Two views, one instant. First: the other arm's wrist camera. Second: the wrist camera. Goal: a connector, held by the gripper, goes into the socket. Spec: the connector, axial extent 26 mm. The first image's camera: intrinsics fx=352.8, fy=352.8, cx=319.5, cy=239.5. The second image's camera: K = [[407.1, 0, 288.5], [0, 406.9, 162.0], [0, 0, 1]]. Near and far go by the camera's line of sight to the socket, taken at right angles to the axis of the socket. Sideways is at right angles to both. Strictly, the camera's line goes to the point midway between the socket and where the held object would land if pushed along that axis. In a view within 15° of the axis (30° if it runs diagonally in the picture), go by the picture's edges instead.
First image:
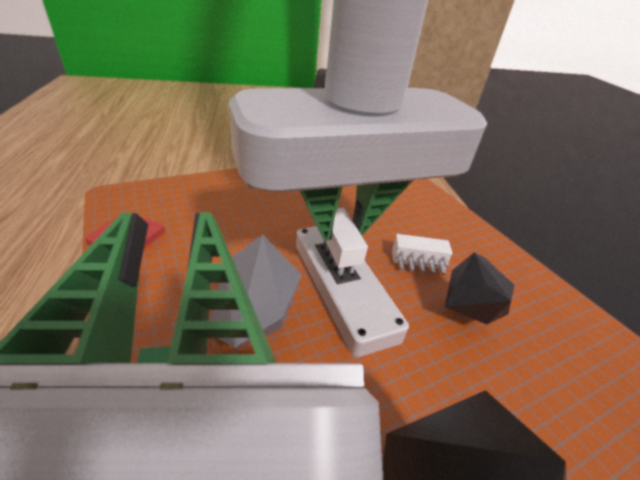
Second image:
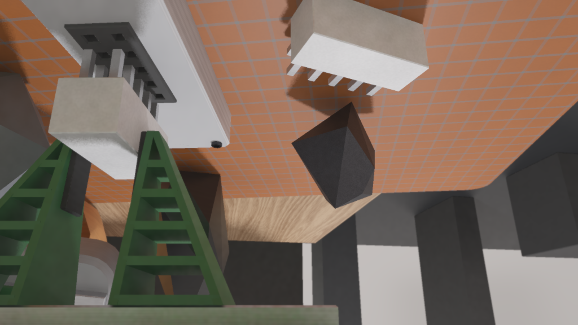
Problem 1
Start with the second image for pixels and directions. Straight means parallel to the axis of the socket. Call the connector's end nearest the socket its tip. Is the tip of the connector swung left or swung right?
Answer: It's swung left.

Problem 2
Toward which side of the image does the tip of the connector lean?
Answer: Left

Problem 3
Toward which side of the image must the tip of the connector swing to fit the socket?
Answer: Right

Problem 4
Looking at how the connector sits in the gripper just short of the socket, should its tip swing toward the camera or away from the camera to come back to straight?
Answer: Its tip should swing 2° away from the camera.

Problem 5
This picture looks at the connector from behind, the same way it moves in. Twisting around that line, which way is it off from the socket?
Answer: Clockwise.

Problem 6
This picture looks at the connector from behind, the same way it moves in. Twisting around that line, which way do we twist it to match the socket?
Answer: Counterclockwise.
